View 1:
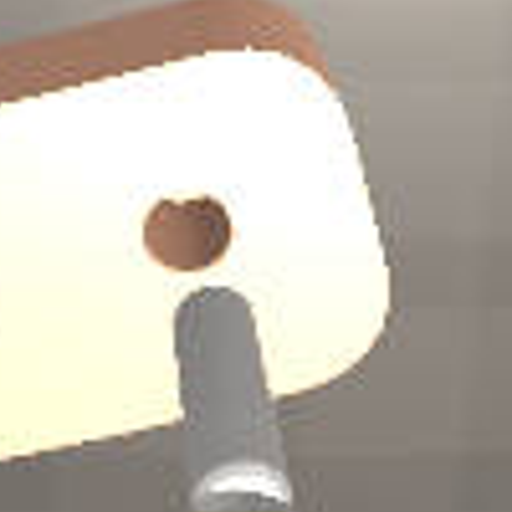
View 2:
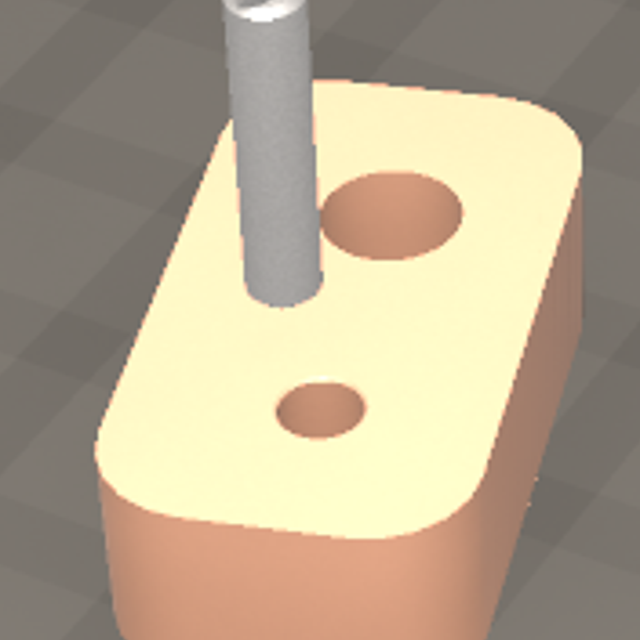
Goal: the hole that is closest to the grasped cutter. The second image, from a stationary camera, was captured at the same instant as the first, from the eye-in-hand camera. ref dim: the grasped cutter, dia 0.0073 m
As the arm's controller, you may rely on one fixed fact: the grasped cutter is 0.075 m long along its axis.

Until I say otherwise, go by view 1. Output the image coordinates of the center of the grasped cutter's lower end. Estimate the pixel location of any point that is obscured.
(212, 318)
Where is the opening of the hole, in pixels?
(187, 233)
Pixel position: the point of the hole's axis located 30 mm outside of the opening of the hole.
(201, 373)
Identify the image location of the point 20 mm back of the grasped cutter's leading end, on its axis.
(229, 422)
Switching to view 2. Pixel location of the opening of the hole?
(320, 407)
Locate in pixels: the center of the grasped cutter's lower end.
(284, 287)
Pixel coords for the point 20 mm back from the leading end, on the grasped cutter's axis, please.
(272, 114)
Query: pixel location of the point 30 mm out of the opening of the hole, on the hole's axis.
(304, 154)
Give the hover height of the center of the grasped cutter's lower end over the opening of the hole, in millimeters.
15.2
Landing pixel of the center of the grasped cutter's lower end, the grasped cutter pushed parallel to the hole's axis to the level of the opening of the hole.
(293, 412)
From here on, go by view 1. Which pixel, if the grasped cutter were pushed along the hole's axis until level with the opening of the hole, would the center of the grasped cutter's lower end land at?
(205, 252)
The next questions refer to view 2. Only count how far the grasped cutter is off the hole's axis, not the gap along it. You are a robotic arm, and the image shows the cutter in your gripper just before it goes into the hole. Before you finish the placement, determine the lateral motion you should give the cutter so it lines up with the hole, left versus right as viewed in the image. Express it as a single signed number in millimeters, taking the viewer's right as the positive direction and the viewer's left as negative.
+2.7 mm
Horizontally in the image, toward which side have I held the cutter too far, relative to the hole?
The left.
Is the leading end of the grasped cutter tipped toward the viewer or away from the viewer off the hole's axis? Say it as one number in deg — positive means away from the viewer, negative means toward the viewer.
1
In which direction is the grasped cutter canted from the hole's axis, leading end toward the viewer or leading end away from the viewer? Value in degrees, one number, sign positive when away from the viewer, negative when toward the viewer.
1
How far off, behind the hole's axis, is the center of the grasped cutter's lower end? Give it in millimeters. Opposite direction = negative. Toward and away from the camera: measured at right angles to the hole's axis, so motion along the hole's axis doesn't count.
-0.4
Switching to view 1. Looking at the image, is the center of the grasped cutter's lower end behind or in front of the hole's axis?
behind
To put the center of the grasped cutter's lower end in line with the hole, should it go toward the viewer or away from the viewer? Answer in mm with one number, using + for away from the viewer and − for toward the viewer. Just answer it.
-2.2
